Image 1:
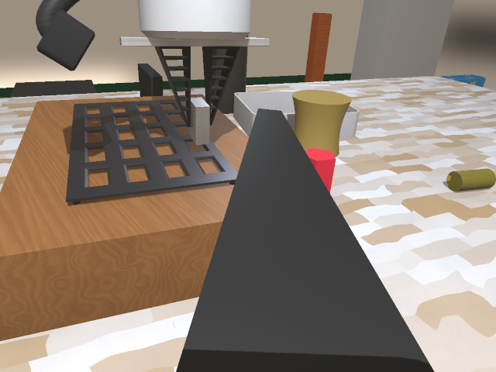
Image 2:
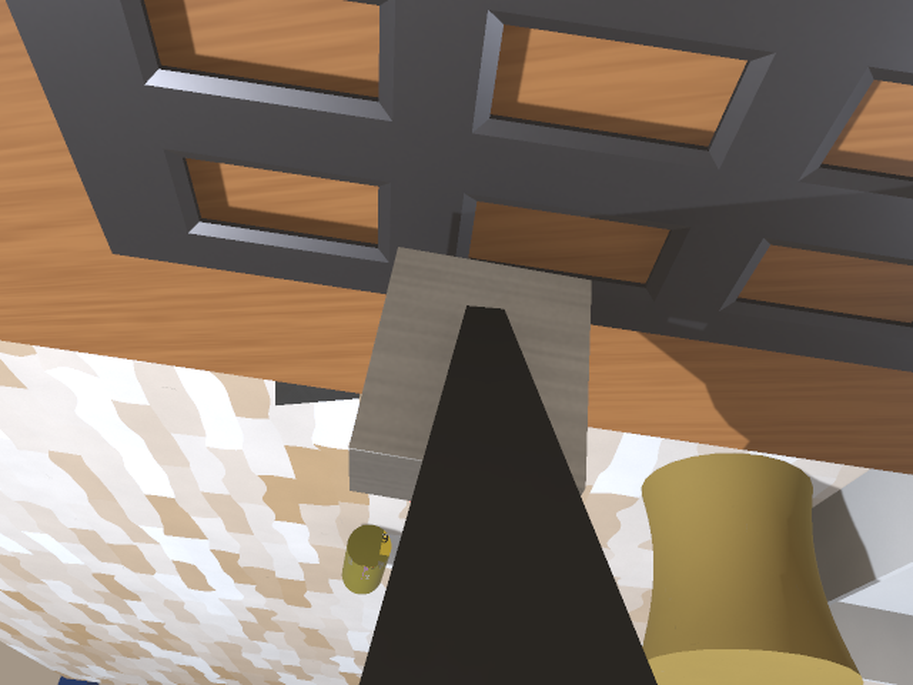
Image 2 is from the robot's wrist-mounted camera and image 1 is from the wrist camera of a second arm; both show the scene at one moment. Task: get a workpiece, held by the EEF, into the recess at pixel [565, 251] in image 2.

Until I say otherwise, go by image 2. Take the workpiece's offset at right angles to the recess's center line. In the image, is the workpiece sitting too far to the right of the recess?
No
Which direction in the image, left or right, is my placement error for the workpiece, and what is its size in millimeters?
Left, 10.8 mm
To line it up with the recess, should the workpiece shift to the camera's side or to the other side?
the other side
